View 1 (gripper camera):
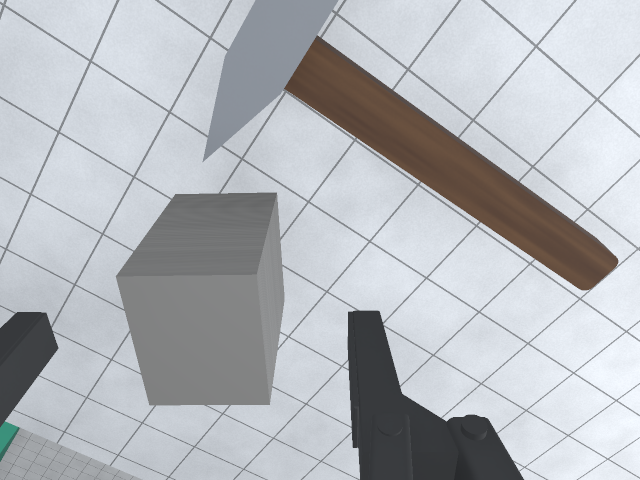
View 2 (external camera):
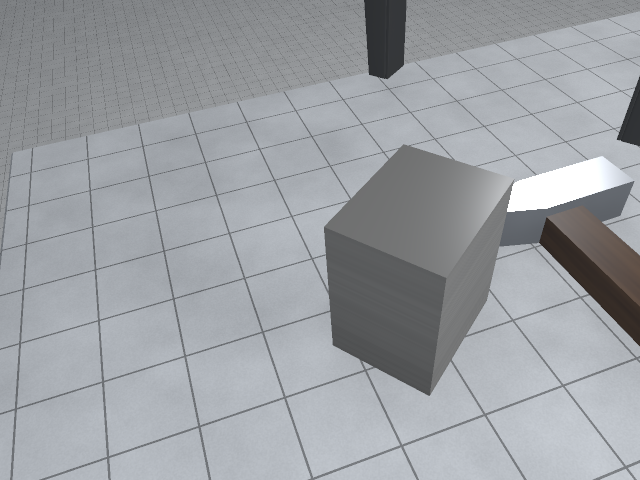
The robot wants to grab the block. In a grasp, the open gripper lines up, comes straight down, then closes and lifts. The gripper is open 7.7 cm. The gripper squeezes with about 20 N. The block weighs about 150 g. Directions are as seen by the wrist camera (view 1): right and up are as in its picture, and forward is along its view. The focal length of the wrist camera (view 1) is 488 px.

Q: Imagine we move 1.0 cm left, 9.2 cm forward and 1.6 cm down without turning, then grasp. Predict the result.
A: It's held firmly, and lifts cleanly.

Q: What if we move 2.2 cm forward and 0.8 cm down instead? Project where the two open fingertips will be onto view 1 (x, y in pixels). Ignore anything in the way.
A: [92, 342] and [343, 341]

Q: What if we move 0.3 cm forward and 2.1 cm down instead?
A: [58, 406] and [347, 406]

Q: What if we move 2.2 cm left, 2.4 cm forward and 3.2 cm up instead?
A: [26, 214] and [272, 212]

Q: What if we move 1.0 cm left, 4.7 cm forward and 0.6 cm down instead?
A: [96, 323] and [312, 322]

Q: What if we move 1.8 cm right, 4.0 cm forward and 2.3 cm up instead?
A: [168, 241] and [393, 239]

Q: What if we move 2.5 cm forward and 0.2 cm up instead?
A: [96, 308] and [343, 307]

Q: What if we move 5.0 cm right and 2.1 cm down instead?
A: [244, 411] and [541, 411]

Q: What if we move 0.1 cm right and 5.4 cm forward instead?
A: [134, 303] and [341, 302]
